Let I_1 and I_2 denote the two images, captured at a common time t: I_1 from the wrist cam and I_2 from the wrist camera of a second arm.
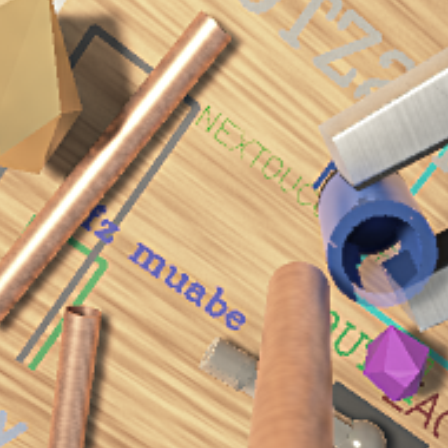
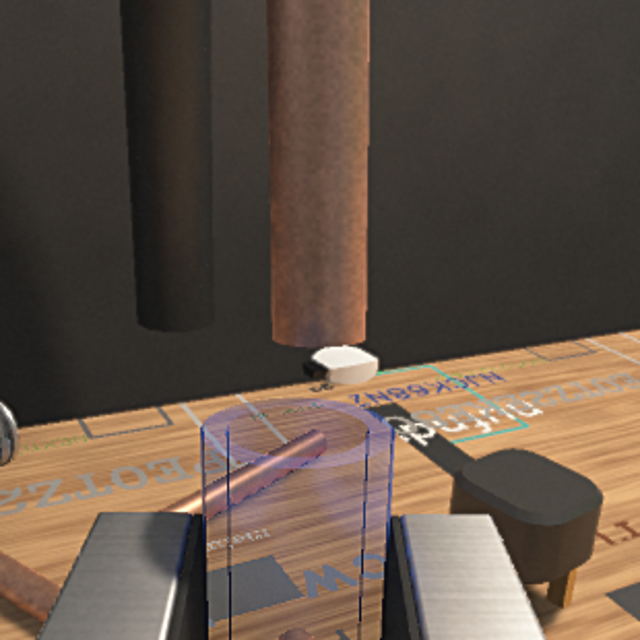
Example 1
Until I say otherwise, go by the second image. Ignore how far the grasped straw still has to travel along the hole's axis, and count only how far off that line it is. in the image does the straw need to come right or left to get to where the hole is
left

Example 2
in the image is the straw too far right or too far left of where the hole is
too far right

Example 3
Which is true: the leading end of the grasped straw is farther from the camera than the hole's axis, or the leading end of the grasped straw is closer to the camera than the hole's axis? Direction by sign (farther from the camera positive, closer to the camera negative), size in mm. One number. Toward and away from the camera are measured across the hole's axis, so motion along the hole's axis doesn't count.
15

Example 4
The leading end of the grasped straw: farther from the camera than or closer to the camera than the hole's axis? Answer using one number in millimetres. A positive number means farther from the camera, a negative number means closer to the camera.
15

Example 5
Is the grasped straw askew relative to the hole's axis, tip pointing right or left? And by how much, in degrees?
Right, 1°

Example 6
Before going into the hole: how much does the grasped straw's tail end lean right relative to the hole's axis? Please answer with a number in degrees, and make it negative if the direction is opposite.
-1

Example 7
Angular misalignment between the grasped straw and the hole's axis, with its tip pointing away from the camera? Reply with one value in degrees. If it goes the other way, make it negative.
-4
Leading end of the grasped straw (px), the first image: [298, 290]
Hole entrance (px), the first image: [381, 255]
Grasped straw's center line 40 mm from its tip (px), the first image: [293, 399]
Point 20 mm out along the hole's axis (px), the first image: [395, 292]
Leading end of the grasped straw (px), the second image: [318, 337]
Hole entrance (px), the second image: [298, 429]
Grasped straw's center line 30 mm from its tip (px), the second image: [318, 57]
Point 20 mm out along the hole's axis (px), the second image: [301, 227]
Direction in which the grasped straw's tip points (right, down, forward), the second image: [0.00, 0.96, 0.27]
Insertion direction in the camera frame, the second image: [-0.03, 0.94, 0.33]
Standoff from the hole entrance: 5 mm
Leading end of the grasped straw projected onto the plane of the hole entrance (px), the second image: [317, 382]
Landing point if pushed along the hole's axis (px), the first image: [298, 281]
